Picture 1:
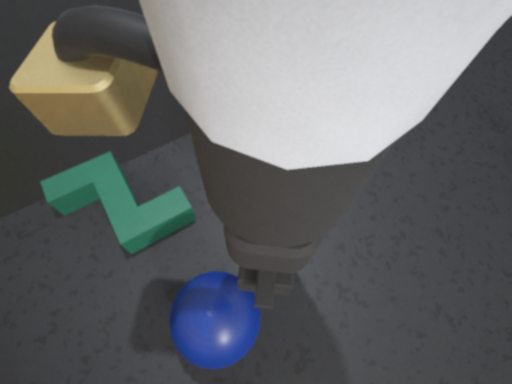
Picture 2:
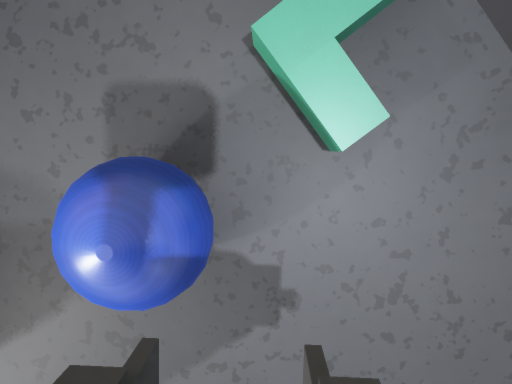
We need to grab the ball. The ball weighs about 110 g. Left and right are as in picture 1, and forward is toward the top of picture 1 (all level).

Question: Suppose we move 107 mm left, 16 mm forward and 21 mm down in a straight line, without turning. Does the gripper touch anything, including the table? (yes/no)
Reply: no
